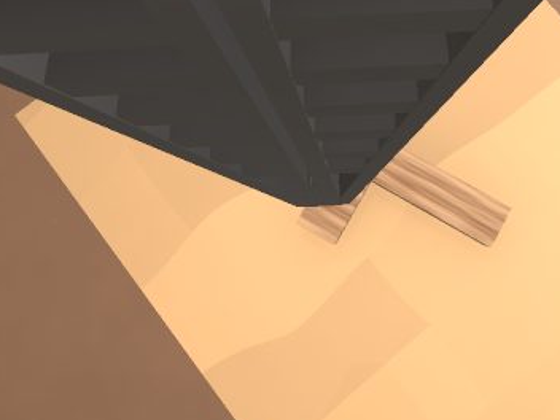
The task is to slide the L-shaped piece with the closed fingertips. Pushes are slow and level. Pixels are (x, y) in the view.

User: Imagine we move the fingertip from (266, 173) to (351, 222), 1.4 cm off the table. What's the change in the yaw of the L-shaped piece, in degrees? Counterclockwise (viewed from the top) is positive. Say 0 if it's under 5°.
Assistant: 23

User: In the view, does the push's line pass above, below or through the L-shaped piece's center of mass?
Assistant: Below it

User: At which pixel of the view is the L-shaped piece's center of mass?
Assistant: (395, 189)

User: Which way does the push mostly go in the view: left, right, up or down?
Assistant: right
